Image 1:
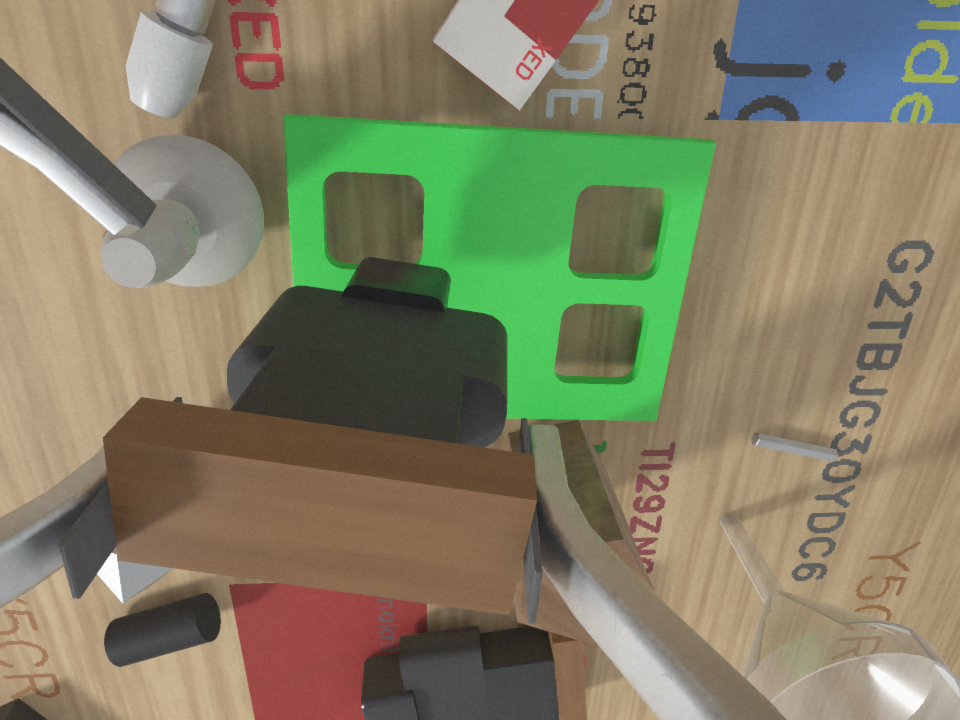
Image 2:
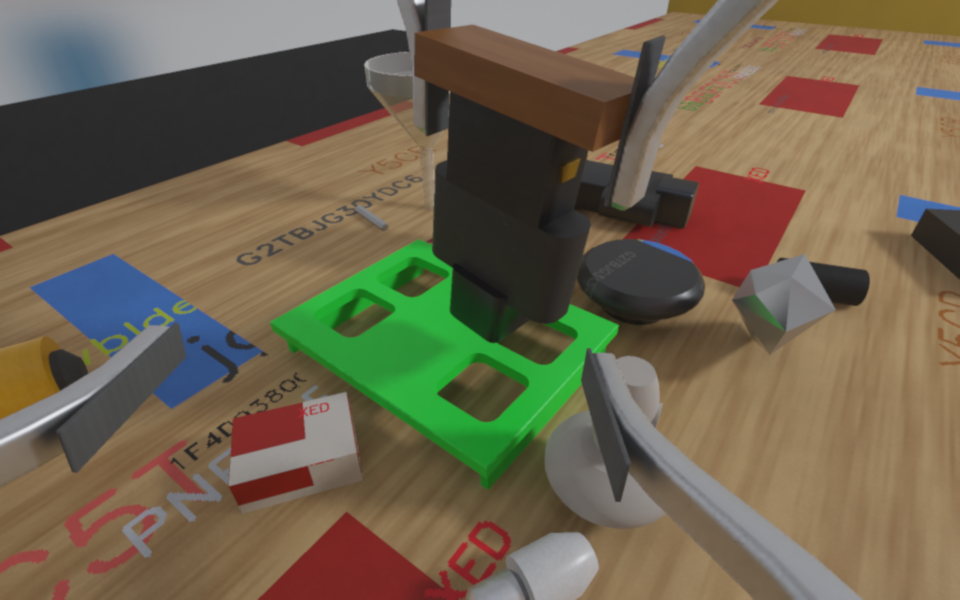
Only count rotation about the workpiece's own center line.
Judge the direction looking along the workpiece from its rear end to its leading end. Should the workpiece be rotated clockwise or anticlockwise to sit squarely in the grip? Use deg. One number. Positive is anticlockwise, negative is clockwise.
5
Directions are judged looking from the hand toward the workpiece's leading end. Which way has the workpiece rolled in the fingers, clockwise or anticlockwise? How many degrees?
Clockwise, 5 degrees
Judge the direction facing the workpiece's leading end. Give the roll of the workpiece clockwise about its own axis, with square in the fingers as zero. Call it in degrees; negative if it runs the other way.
-5
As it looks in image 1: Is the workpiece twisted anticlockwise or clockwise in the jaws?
Clockwise
